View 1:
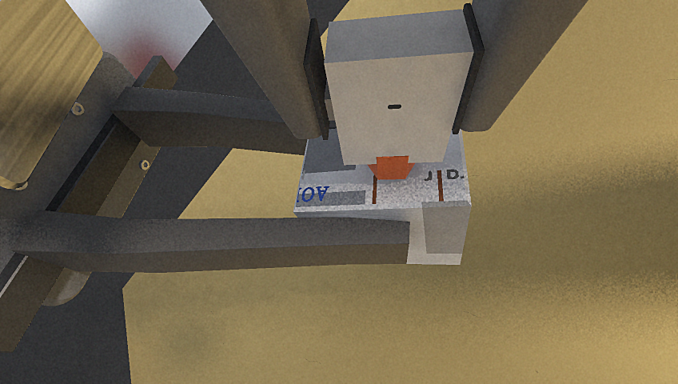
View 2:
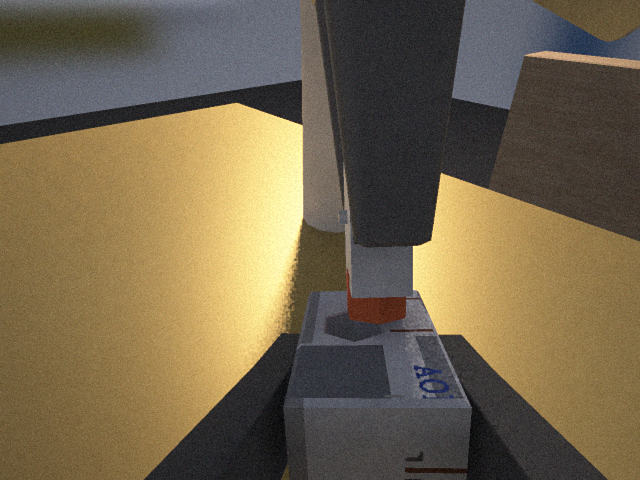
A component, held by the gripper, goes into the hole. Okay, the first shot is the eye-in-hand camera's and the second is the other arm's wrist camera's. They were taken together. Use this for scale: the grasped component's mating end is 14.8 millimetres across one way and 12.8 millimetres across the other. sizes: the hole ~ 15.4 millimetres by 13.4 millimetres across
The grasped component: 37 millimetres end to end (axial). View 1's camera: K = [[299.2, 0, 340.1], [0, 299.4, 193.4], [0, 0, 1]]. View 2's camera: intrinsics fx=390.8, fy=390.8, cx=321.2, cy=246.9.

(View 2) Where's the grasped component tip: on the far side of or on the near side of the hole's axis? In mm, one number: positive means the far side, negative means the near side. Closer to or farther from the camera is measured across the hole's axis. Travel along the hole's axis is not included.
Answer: +1

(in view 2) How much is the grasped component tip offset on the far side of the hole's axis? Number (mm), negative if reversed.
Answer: +1

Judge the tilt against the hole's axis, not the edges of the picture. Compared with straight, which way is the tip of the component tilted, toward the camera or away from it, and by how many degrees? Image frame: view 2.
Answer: Toward the camera, 9°

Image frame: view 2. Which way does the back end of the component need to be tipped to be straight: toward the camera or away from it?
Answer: The back end needs to be tipped toward the camera.

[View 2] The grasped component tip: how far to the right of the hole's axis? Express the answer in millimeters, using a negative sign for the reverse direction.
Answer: +5

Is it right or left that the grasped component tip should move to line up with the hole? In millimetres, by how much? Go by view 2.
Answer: 5 mm left
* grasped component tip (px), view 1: (390, 161)
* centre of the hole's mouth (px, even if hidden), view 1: (388, 151)
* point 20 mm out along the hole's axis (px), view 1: (376, 100)
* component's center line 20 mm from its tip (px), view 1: (392, 108)
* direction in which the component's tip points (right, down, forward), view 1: [0.12, 0.50, 0.86]
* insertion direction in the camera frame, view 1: [0.27, 0.50, 0.82]
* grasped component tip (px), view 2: (375, 314)
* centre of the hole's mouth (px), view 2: (354, 324)
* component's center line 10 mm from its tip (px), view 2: (374, 272)
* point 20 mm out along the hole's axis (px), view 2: (352, 241)
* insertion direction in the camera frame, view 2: [0.04, 0.96, 0.28]
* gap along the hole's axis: 2 mm
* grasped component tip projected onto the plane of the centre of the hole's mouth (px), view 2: (375, 321)
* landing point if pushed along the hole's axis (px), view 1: (391, 165)
